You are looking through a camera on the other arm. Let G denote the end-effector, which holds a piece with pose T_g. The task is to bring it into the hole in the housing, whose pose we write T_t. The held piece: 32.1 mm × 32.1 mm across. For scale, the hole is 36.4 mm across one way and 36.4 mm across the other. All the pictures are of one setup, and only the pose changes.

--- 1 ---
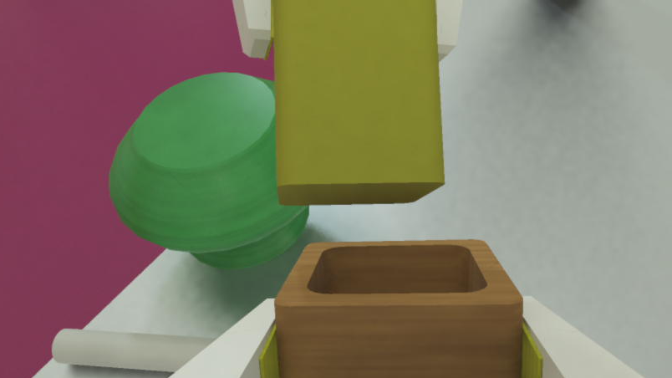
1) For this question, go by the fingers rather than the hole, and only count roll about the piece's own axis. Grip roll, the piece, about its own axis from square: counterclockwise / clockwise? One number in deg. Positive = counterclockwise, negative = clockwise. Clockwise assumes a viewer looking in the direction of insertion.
-10
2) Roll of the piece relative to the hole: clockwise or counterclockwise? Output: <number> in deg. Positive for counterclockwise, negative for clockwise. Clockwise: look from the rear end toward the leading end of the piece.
11
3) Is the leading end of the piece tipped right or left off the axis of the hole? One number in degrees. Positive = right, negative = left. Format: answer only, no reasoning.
0
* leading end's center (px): (354, 195)
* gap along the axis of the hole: 17.1 mm

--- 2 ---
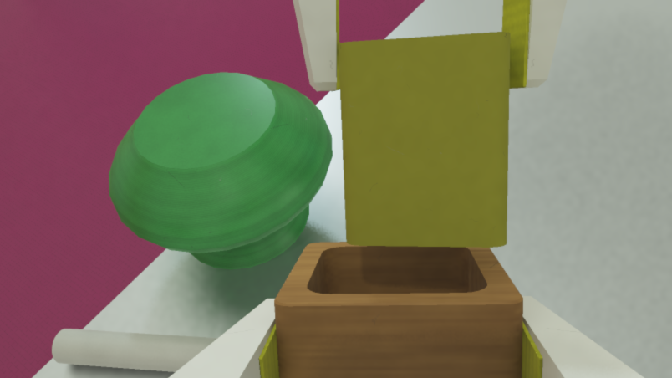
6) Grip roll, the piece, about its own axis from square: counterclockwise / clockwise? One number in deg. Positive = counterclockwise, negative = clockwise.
-19
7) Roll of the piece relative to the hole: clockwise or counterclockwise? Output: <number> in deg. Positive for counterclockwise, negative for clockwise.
-7
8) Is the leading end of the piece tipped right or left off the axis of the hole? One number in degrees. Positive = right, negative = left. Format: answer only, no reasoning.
0
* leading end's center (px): (428, 228)
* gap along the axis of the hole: 8.2 mm

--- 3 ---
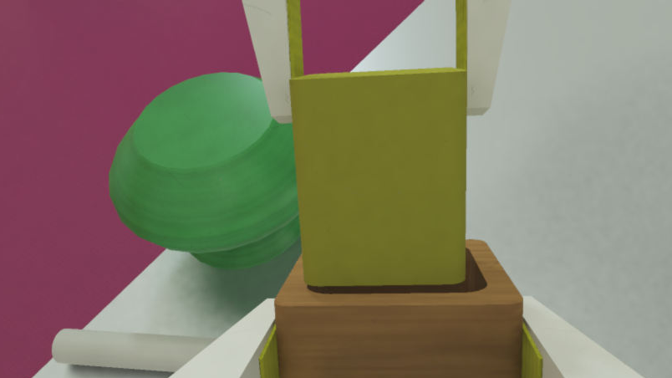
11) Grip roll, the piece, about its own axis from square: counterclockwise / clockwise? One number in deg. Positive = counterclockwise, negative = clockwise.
0
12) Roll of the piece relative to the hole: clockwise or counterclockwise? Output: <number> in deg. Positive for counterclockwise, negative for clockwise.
0
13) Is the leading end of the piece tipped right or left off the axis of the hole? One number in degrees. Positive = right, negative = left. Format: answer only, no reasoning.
0
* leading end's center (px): (384, 256)
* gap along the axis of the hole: 2.8 mm
